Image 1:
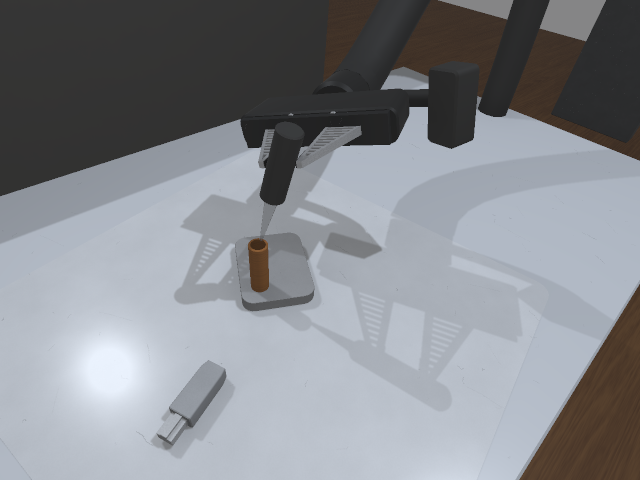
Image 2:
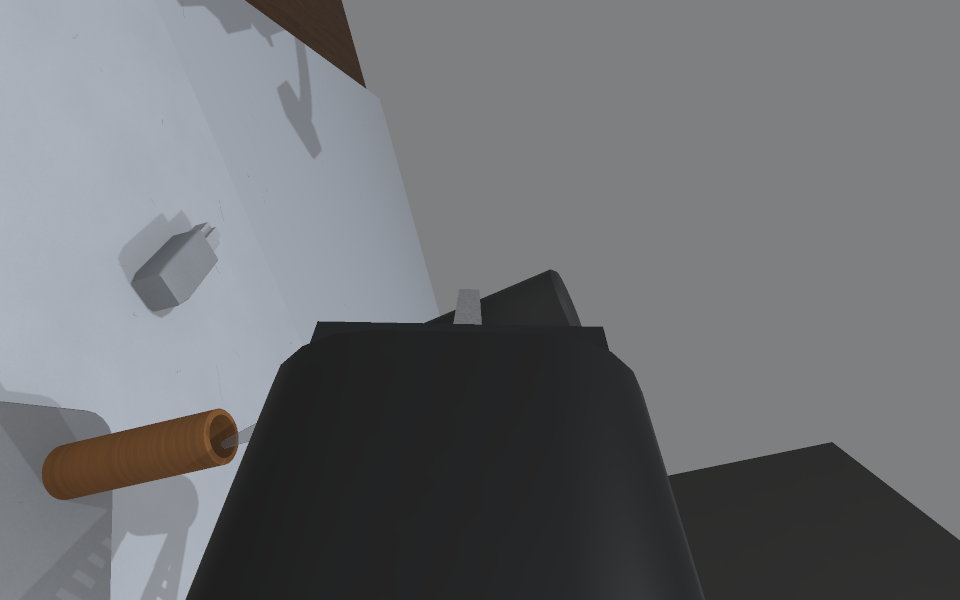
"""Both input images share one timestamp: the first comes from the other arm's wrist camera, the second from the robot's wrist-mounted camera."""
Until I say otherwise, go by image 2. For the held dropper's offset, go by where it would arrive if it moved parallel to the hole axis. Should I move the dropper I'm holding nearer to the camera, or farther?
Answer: I should move it farther.
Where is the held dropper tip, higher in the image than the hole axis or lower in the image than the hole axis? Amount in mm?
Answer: Lower, 2.3 mm
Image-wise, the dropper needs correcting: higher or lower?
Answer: Higher
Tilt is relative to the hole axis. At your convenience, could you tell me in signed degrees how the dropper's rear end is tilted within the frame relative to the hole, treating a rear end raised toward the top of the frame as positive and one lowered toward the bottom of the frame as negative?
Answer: +8°
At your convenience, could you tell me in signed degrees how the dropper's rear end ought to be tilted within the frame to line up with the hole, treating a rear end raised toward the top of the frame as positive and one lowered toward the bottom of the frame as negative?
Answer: -8°
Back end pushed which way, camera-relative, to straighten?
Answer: Away from the camera.
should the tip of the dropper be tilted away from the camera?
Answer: no
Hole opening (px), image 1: (258, 244)
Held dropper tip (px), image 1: (261, 239)
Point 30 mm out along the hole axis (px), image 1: (256, 214)
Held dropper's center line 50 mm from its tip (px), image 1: (273, 191)
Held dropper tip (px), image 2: (224, 444)
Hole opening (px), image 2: (223, 436)
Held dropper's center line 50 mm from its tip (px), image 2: (382, 380)
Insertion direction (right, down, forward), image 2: [-0.97, 0.23, 0.09]
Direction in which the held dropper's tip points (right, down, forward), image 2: [-0.89, 0.38, 0.24]
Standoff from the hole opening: 2.0 mm
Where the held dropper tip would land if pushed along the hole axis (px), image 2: (217, 446)
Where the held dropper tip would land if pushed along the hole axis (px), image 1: (261, 241)
